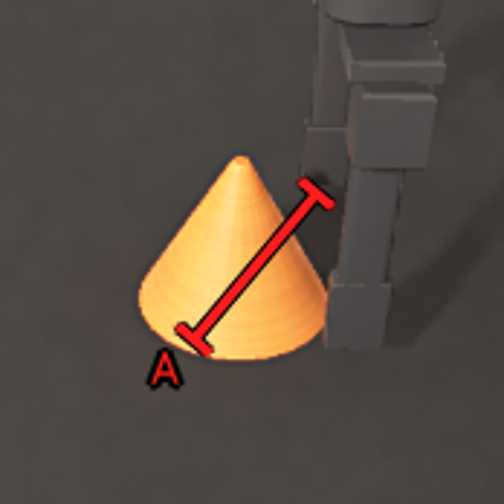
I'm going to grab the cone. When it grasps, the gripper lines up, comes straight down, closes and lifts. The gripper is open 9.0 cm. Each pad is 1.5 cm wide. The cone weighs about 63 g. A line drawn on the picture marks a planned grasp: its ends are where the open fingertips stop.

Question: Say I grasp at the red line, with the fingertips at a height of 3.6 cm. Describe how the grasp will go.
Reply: A finger catches its edge, and pushes it aside.
